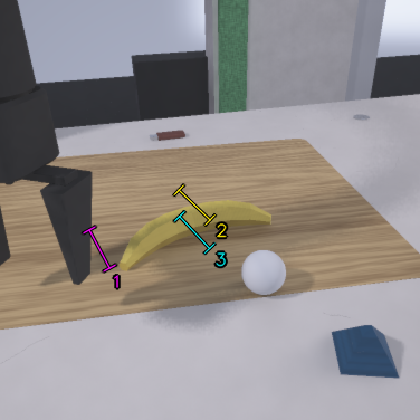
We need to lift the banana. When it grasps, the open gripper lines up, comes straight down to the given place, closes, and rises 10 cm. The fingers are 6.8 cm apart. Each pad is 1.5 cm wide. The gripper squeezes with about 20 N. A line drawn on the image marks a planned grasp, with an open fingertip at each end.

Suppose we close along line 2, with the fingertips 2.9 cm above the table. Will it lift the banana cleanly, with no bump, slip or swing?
No.
